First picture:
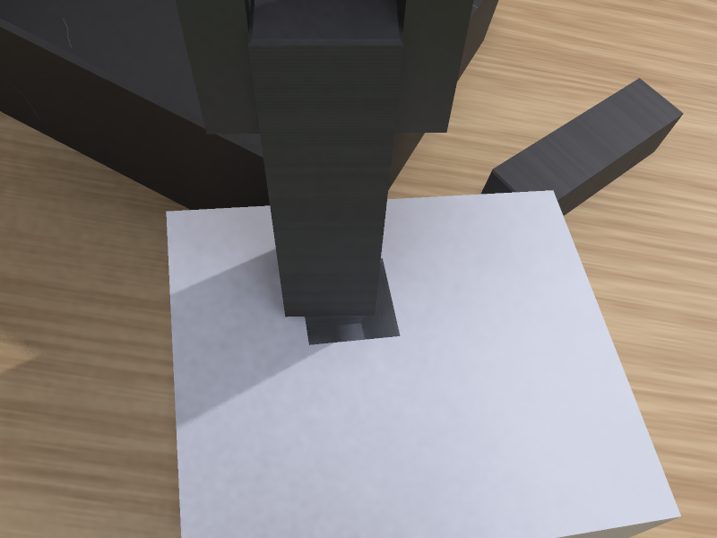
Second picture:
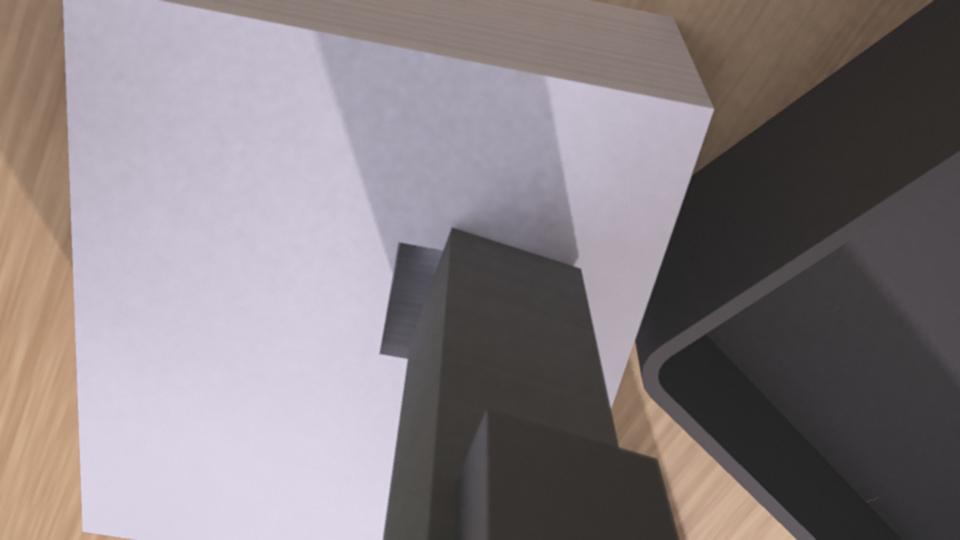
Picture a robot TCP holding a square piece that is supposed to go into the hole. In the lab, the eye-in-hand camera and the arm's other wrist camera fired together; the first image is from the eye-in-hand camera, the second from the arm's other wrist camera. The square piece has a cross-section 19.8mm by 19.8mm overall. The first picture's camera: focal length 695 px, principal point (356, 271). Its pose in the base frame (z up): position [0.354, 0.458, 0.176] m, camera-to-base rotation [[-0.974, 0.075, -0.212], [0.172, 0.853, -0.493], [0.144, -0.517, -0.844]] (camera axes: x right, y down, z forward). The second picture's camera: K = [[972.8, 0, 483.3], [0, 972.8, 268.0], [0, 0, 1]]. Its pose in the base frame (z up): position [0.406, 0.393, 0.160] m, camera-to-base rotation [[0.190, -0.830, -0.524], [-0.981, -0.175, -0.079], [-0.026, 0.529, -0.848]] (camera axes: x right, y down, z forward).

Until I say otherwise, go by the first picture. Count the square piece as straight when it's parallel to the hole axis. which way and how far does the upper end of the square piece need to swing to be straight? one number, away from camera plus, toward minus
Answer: +2°
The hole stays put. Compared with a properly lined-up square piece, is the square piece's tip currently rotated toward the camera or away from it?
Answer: The tip is rotated 2° away from the camera.
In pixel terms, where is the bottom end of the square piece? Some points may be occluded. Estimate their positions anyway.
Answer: (329, 278)
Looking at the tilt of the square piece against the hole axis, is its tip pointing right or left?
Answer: right
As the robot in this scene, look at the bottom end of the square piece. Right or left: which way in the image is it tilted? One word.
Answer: right
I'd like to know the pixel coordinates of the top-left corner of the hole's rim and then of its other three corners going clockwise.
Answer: (296, 264), (382, 258), (400, 336), (309, 345)
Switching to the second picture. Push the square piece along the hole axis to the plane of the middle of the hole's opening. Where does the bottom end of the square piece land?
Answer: (494, 298)
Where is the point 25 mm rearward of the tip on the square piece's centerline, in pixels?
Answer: (495, 396)
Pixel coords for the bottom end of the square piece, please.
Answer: (494, 304)
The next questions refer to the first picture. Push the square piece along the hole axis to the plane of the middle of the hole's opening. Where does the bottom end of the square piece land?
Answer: (328, 281)
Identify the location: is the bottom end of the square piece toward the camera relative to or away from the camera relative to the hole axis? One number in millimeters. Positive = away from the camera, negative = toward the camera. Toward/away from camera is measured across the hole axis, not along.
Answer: 4
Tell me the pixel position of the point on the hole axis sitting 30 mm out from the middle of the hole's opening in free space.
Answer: (368, 224)
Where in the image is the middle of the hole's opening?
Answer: (347, 299)
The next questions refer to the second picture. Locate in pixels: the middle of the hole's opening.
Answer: (456, 312)
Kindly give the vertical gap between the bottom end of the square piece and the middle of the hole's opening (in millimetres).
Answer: 1 mm
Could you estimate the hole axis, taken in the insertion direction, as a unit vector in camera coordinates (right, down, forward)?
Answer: [0.03, -0.53, 0.85]
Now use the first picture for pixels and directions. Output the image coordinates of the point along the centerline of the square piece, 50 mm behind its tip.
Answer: (327, 129)
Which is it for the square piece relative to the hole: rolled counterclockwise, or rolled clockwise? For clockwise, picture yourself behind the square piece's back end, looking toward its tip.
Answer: clockwise
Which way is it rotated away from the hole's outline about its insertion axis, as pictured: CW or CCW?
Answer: CW
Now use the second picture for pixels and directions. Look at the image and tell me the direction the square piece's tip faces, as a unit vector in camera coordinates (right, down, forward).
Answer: [0.00, -0.43, 0.90]
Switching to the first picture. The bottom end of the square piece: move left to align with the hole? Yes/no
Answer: no
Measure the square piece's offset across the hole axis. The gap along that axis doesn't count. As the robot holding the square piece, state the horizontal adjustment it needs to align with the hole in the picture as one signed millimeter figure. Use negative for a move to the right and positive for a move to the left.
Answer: -5 mm
